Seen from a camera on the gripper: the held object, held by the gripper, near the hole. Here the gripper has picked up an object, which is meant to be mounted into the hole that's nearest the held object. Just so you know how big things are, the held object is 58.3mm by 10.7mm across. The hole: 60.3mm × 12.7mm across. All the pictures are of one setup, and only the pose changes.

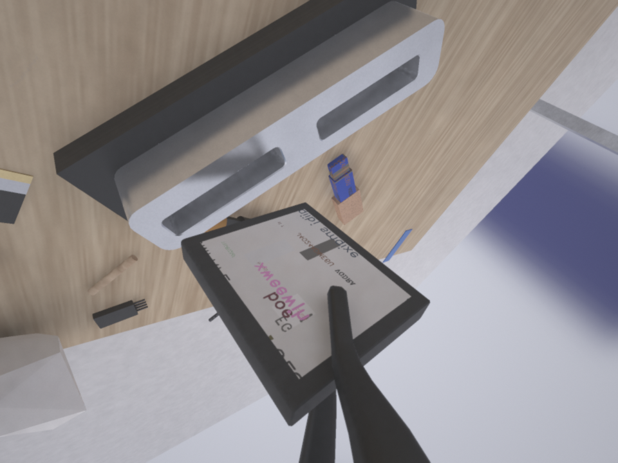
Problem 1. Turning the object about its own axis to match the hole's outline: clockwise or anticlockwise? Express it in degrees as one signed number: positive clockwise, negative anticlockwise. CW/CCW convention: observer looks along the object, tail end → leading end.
-31

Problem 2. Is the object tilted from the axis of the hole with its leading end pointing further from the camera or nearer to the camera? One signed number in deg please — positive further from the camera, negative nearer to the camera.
6

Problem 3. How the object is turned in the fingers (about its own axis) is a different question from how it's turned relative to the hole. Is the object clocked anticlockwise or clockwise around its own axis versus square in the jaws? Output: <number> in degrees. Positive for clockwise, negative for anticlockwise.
0

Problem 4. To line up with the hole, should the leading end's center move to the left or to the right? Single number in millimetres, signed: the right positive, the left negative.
-0.5
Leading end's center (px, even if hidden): (251, 227)

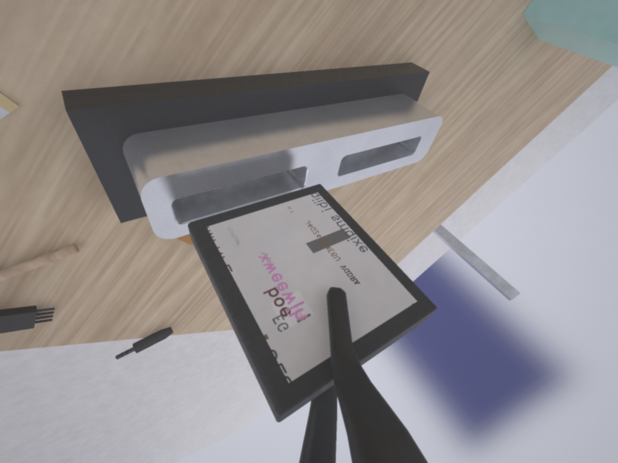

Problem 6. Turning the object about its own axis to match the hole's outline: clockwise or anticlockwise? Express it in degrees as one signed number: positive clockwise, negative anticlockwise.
0

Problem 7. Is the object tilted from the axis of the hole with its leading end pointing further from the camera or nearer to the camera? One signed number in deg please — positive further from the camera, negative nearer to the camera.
0

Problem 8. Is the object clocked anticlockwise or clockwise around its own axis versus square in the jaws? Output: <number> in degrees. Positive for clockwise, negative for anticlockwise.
-6

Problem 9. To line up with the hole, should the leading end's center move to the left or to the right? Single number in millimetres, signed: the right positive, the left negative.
-0.7
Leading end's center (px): (261, 209)

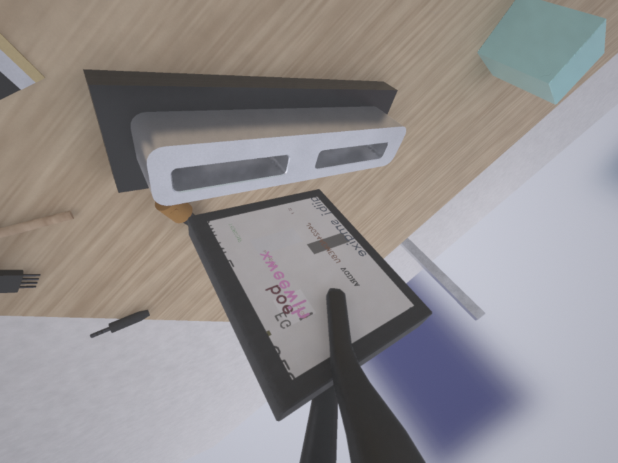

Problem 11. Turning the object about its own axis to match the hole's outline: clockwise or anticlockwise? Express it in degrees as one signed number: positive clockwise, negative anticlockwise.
0

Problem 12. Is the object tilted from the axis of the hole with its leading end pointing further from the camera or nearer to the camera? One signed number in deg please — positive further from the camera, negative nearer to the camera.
0

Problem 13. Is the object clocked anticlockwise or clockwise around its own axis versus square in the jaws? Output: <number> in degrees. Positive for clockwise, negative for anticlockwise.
0

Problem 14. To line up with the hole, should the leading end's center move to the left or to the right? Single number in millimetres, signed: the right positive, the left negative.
0.7
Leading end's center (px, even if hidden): (261, 209)

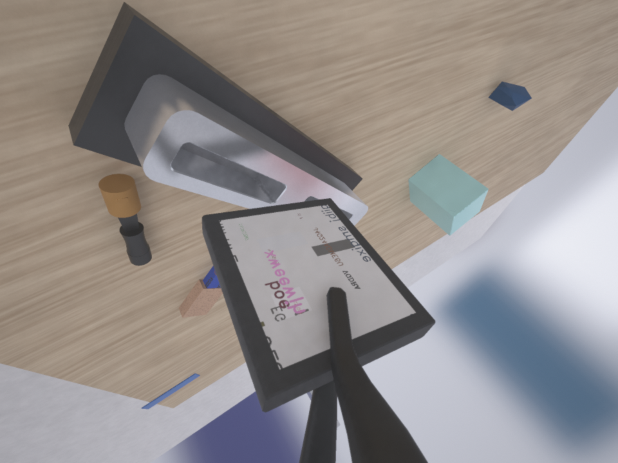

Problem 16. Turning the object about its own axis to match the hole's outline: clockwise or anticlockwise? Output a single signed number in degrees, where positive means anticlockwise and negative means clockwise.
-32

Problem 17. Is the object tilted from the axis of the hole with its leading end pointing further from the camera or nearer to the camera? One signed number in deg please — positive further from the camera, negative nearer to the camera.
8

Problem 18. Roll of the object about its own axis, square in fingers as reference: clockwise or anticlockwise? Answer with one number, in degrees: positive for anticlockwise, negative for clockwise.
0

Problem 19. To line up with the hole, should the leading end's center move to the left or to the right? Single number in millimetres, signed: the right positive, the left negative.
-2.8
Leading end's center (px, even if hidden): (272, 214)

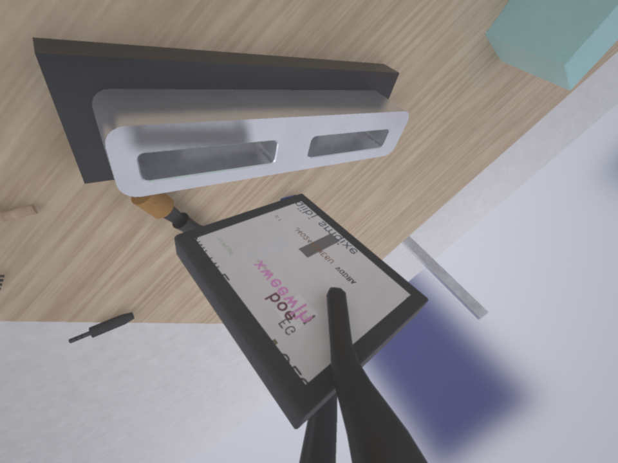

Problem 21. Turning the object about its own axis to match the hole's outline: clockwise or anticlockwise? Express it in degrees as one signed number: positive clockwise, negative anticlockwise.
0

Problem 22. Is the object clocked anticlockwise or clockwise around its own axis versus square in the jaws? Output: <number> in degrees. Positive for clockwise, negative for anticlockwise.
0
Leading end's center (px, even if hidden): (247, 220)

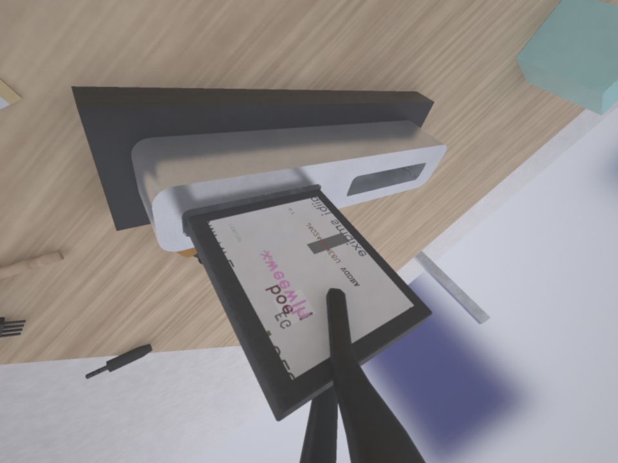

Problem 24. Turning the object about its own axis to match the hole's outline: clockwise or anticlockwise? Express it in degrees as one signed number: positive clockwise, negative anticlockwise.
0

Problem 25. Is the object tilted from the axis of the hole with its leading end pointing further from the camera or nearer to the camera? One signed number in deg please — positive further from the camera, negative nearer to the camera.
0

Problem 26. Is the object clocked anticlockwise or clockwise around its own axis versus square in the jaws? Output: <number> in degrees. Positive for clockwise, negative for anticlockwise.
0

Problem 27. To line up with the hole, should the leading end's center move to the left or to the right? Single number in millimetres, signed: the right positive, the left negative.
0.0
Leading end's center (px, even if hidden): (261, 209)

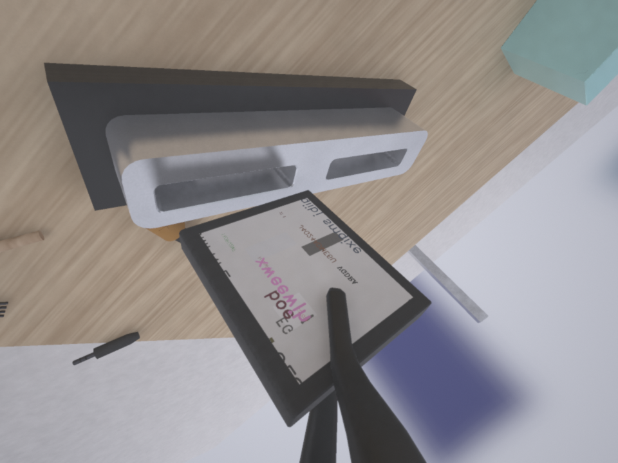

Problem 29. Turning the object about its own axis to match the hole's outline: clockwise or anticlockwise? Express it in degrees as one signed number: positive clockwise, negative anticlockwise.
2

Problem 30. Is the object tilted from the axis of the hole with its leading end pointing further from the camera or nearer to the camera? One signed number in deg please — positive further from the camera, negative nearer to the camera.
0

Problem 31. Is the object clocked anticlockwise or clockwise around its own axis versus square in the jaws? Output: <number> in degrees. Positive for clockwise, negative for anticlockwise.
-2
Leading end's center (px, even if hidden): (252, 216)

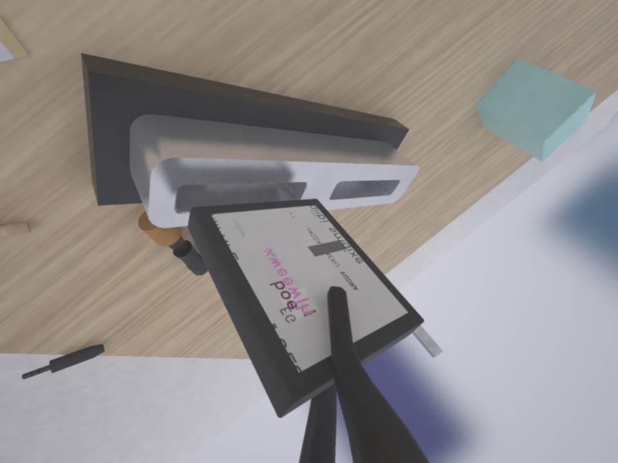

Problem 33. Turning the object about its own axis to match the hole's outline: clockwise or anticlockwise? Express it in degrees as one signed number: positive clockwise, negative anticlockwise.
0

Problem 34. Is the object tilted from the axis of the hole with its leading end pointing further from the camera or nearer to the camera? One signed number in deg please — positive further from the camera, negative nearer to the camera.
0

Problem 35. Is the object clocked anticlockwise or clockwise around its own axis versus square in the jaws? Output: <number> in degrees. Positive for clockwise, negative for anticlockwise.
10

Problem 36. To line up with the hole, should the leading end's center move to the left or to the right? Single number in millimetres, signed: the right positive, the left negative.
0.1
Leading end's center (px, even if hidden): (260, 211)
